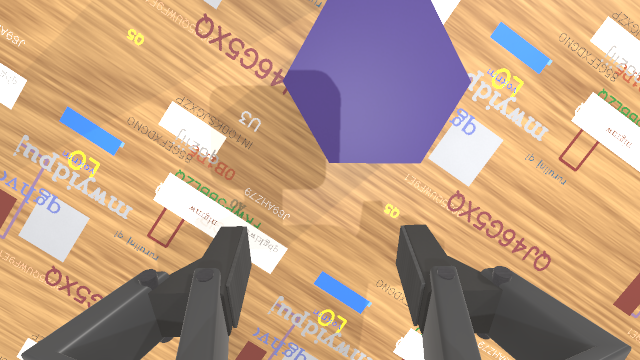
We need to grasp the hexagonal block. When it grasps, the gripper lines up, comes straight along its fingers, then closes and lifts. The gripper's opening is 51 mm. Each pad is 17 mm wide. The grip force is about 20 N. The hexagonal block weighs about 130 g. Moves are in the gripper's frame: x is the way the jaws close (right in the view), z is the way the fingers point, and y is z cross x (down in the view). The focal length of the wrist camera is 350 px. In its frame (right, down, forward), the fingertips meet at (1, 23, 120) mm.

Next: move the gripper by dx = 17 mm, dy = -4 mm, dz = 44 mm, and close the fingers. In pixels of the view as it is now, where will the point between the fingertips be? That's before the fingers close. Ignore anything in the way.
(360, 174)

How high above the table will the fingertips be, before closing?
21 mm

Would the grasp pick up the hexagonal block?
No.

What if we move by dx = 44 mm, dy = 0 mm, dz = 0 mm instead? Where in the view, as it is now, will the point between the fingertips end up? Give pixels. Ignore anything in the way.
(450, 244)

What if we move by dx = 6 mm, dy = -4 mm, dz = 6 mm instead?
(340, 227)

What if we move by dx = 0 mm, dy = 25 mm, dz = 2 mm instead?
(323, 293)
